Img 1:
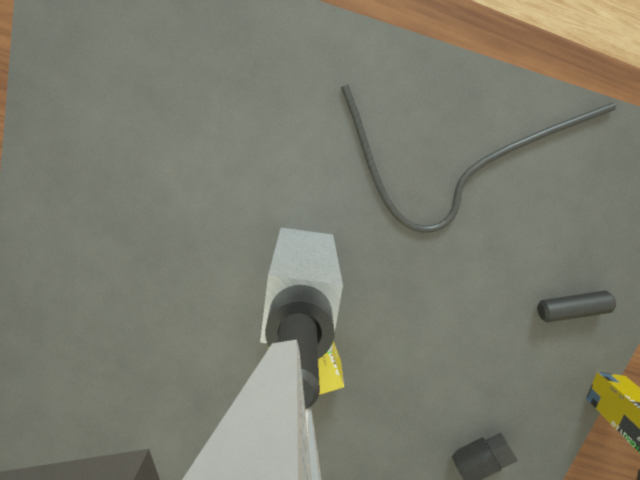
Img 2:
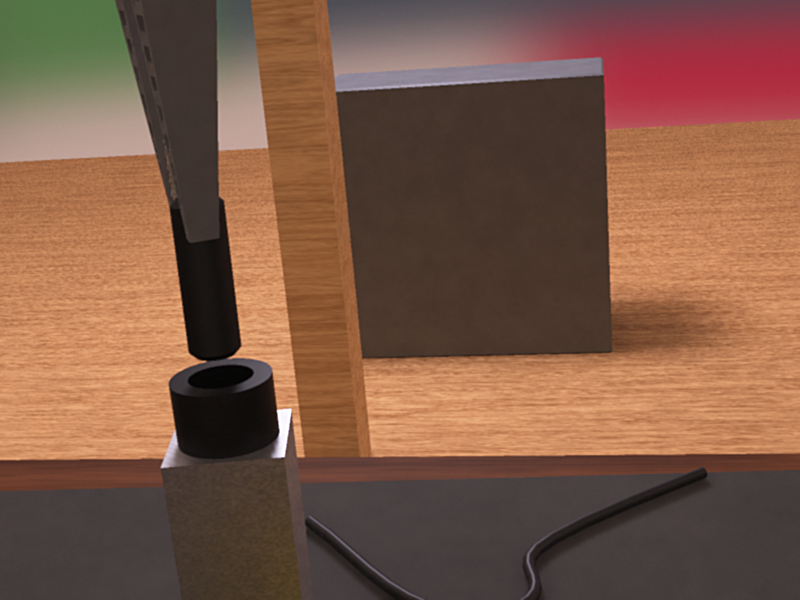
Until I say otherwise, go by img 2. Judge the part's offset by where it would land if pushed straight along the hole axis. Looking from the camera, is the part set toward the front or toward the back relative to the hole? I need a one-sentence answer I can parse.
It is set toward the back.

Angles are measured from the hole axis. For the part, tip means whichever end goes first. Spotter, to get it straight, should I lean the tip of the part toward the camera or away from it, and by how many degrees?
Away from the camera, 2.3°

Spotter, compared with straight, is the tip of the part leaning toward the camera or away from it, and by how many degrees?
Toward the camera, 2.3°
